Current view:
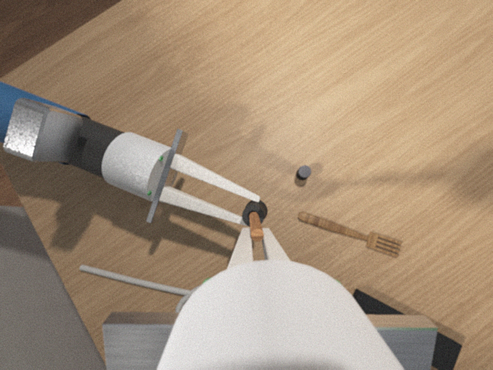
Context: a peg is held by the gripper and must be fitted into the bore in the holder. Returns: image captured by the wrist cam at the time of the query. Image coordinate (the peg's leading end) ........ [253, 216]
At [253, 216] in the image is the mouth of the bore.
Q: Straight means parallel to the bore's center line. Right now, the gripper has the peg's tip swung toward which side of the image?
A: Left

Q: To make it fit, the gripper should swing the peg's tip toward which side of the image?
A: Right

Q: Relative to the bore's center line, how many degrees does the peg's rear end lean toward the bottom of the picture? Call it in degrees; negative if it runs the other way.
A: 1

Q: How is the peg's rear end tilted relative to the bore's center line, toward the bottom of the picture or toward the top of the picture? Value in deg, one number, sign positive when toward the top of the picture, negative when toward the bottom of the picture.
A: -1

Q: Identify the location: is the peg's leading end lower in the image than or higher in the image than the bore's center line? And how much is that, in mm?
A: Higher, 1.3 mm
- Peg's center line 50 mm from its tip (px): [257, 232]

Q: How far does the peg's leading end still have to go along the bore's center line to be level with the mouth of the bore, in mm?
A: Can't tell exactly when looking along the axis: roughly 0 to 15 mm. A side view would settle it.
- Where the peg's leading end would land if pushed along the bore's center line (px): [254, 214]
